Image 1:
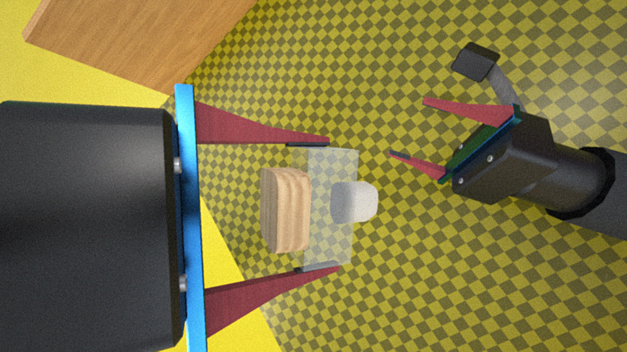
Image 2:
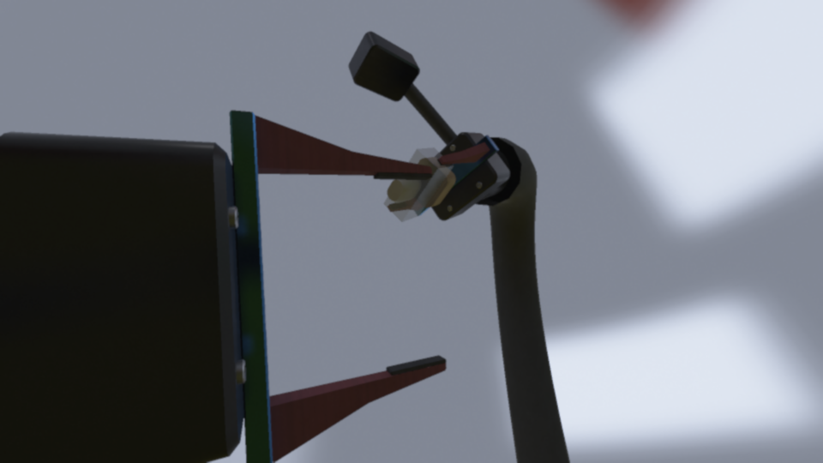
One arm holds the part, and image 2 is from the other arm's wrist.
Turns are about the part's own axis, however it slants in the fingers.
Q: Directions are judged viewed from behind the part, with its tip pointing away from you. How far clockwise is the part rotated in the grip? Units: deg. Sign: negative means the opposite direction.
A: +13

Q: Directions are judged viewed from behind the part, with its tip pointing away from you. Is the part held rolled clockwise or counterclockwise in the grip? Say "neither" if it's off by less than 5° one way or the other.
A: Clockwise

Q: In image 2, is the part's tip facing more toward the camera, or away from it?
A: Toward

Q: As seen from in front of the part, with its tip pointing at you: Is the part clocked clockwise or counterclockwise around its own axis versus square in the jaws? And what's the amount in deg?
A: 13° counterclockwise

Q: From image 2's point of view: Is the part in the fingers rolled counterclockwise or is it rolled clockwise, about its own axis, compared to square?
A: Counterclockwise

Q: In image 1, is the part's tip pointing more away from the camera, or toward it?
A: Away
